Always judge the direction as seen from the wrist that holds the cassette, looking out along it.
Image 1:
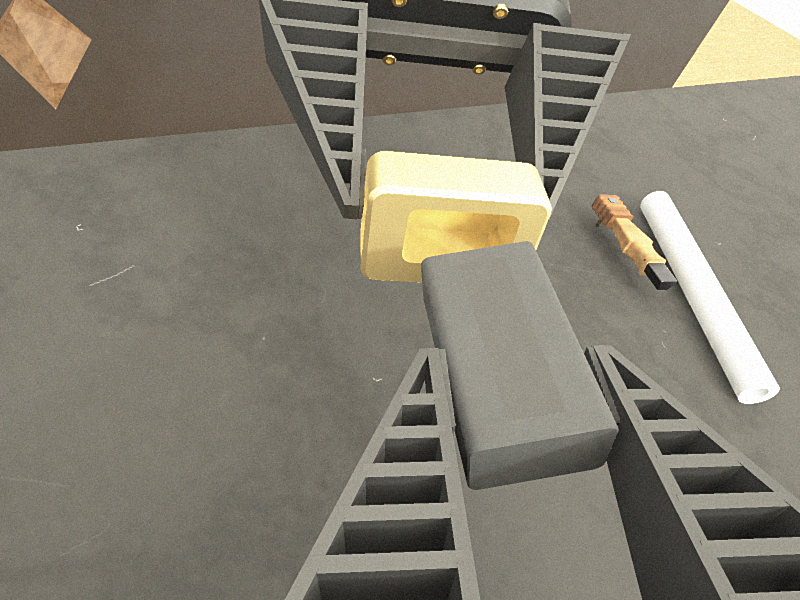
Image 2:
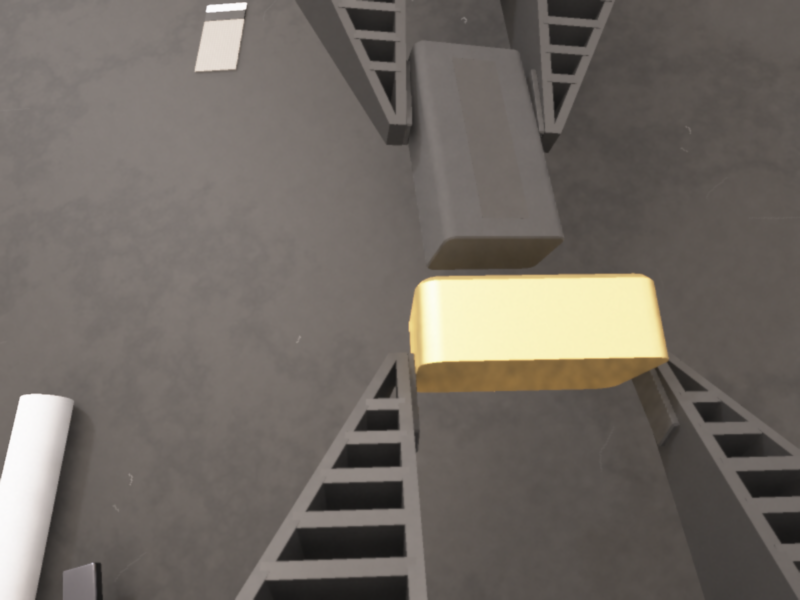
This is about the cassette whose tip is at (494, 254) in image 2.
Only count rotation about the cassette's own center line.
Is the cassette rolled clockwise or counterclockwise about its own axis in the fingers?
counterclockwise
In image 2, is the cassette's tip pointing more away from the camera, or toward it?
toward
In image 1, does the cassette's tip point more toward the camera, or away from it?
away
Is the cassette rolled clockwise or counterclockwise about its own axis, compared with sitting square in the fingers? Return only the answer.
counterclockwise
